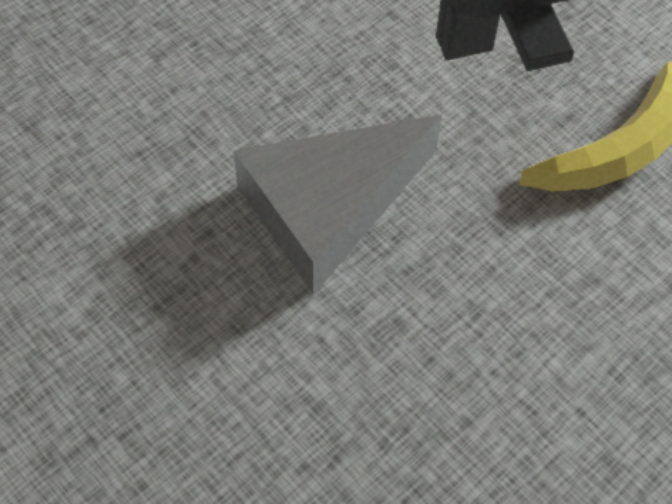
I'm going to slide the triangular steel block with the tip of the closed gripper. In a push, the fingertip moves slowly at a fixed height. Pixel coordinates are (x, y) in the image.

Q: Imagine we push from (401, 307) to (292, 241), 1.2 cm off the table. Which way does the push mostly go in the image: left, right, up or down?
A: left

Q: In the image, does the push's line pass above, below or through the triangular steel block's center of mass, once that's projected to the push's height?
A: Below it

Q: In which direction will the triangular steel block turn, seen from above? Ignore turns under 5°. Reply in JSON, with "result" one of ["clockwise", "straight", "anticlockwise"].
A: {"result": "clockwise"}
